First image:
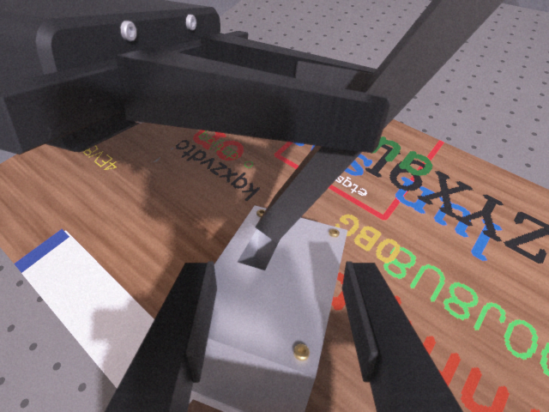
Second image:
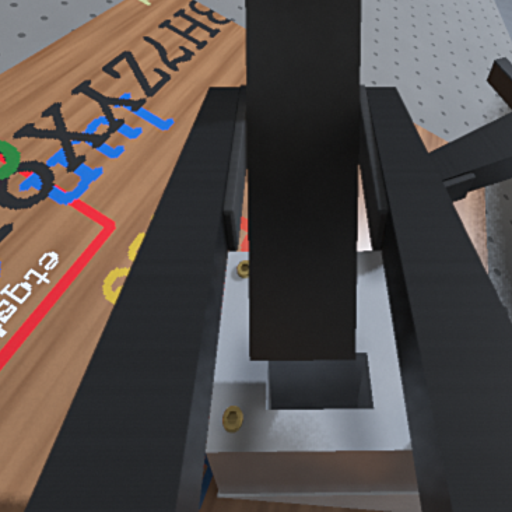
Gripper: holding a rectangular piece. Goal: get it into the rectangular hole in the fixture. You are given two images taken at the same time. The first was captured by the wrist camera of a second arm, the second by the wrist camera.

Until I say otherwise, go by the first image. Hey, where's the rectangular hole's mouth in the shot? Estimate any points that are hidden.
[262, 245]

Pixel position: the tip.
[275, 217]

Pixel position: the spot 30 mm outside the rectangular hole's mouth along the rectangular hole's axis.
[268, 182]

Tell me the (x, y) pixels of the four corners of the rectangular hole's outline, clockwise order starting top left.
[259, 224], [284, 231], [265, 270], [236, 262]

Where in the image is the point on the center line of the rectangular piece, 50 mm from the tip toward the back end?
[359, 120]

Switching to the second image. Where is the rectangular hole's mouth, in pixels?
[318, 379]

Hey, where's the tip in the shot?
[302, 342]

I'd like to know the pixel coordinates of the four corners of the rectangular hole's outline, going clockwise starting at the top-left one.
[267, 353], [367, 352], [374, 408], [265, 410]

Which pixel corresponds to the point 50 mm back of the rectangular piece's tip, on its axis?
[302, 140]

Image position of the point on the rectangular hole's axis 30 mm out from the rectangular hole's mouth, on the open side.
[322, 324]

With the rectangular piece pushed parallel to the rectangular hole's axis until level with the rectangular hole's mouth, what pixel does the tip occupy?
[301, 364]

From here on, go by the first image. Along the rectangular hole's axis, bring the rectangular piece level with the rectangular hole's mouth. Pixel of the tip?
[272, 241]

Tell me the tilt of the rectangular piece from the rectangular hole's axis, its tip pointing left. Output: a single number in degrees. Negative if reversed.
25.8

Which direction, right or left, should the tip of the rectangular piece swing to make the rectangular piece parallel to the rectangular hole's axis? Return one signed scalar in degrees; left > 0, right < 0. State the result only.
-25.8

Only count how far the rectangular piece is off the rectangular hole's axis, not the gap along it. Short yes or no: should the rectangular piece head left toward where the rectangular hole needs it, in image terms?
Yes

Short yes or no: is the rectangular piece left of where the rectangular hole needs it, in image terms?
No

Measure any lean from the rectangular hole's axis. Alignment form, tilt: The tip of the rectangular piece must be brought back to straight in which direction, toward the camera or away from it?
The tip must be brought back 7.3° toward the camera.

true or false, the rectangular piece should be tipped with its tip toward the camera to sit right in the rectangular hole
true

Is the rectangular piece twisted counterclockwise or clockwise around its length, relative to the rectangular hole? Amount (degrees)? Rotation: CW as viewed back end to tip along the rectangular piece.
Clockwise, 0.3°

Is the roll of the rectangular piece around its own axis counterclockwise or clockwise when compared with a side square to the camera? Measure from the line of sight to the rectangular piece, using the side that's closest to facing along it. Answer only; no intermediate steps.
Counterclockwise

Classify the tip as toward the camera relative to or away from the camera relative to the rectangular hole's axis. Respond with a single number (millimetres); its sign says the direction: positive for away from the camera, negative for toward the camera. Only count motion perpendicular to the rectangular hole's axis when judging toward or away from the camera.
3

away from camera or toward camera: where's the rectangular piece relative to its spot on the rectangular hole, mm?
away from camera, 3 mm

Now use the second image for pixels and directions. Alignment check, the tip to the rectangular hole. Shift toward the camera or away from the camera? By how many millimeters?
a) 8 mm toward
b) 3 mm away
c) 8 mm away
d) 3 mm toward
d

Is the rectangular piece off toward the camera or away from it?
away

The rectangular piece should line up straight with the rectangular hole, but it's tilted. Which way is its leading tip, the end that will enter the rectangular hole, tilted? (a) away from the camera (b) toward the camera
b

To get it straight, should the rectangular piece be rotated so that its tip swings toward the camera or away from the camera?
Away from the camera

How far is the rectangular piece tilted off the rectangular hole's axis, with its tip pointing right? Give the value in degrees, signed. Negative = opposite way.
2.3
